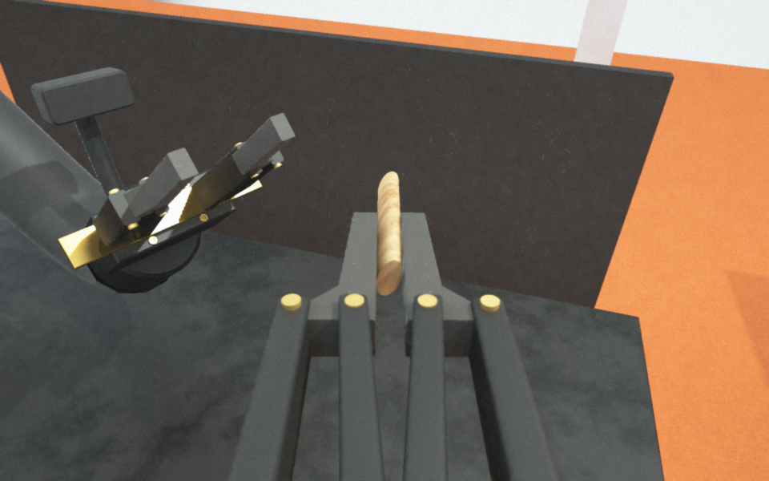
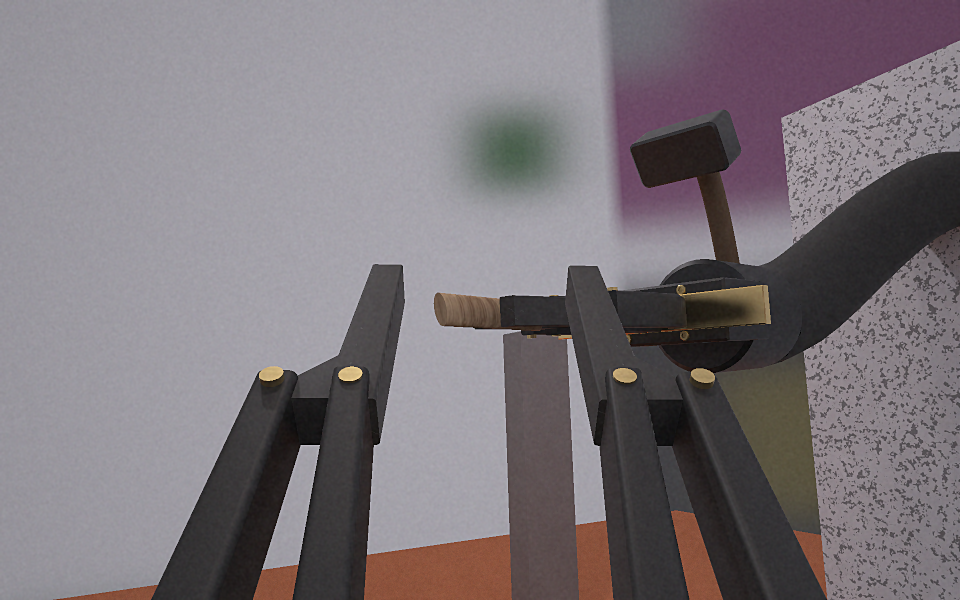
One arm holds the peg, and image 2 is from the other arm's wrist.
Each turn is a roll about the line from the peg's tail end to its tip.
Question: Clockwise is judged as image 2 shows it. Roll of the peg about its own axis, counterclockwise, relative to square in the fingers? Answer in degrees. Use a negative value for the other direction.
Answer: 16.7
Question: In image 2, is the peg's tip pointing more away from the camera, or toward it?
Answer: Toward
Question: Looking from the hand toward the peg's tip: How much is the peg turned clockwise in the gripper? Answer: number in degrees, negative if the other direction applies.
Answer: 16.7
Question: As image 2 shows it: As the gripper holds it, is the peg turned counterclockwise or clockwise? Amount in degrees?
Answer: Counterclockwise, 16.7°
